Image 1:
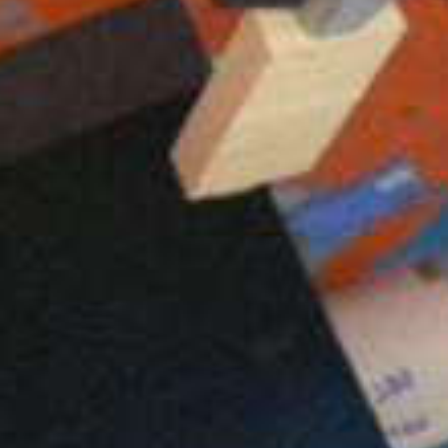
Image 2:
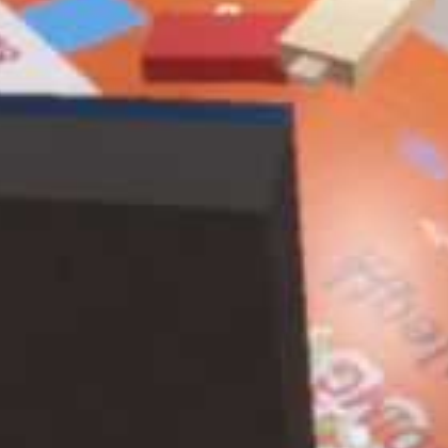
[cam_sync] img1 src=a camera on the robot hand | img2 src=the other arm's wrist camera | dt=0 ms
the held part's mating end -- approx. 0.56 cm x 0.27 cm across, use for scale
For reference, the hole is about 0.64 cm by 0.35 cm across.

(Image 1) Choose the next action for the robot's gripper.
Swing the held part's back end 22° left, pivoting on its leading end. Shift the held part 0.5 mm right and 2.8 mm closer to the camera. Then slide it straight in.
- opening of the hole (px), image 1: (271, 342)
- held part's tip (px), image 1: (228, 182)
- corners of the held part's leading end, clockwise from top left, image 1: (203, 177), (244, 168), (253, 187), (211, 197)
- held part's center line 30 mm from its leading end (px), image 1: (306, 53)
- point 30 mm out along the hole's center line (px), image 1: (253, 270)
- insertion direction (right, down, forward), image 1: [0.01, 0.55, 0.84]
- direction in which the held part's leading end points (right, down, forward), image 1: [-0.35, 0.58, 0.73]
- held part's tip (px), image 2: (301, 80)
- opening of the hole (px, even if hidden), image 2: (241, 261)
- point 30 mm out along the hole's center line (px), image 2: (277, 141)
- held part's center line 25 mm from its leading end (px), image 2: (369, 8)
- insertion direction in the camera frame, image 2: [-0.12, 0.67, -0.73]
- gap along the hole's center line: 52.7 mm
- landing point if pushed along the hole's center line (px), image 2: (242, 276)
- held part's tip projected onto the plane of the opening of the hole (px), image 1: (263, 326)
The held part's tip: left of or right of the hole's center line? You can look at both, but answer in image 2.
right
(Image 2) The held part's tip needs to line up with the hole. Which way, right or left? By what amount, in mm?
left, 0.8 mm
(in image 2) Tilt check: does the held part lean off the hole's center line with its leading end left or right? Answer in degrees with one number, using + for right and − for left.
-19
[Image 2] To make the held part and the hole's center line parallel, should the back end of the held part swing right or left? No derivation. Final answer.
left
